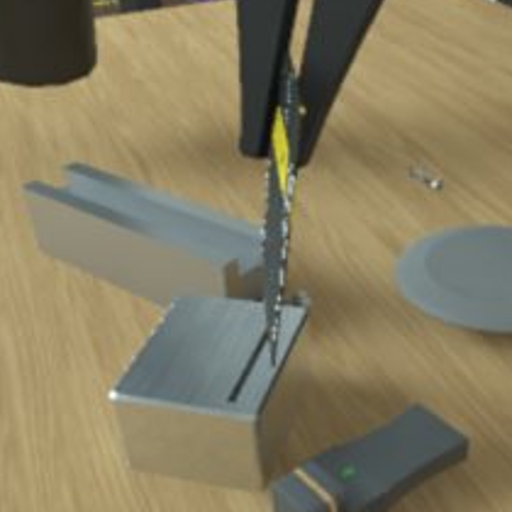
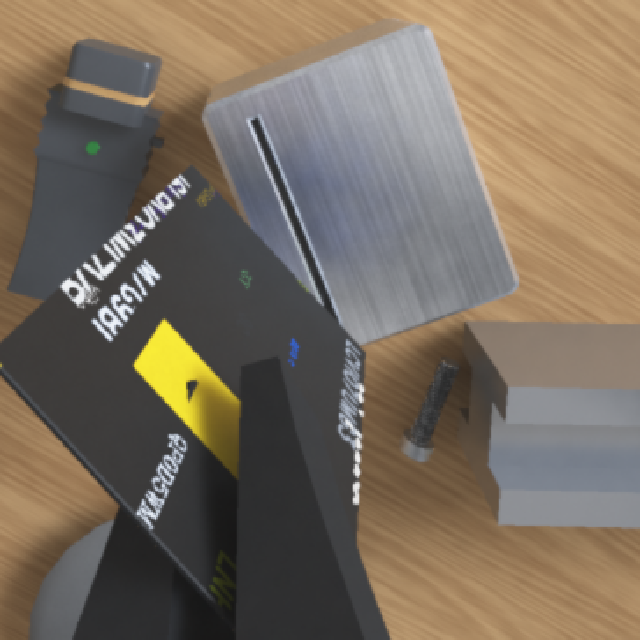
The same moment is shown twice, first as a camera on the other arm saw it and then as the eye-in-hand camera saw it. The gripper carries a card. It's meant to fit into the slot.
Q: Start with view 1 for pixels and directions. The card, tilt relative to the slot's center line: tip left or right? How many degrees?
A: Left, 7.6 degrees
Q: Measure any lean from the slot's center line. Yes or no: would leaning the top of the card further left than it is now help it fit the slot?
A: yes
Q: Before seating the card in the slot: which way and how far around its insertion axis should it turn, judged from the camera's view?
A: clockwise 22.2°
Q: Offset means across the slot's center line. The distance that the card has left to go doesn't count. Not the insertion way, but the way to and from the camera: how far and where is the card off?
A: 2.7 mm too close to the camera
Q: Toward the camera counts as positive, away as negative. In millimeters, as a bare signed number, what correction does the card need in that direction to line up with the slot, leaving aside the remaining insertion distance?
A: -2.7
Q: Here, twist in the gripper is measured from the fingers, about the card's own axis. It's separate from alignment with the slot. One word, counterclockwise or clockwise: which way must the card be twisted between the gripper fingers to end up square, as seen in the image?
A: clockwise
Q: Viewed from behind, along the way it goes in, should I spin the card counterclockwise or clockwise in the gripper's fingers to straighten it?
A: clockwise
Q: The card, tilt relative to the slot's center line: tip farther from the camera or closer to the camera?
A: Farther
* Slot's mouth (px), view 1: x=256, y=354
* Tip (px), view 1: x=266, y=314
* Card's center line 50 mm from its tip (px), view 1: x=279, y=185
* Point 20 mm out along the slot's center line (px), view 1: x=252, y=308
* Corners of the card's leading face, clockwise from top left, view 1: x=259, y=269, x=262, y=269, x=274, y=365, x=271, y=365
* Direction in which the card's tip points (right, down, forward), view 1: [-0.09, 0.65, 0.75]
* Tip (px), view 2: x=277, y=258
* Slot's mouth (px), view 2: x=296, y=226
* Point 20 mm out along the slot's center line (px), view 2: x=303, y=255
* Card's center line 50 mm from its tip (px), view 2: x=231, y=376
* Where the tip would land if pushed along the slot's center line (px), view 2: x=273, y=231
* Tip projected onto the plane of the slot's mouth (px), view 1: x=269, y=357
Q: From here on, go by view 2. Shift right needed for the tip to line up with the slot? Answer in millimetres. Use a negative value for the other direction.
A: 5.5
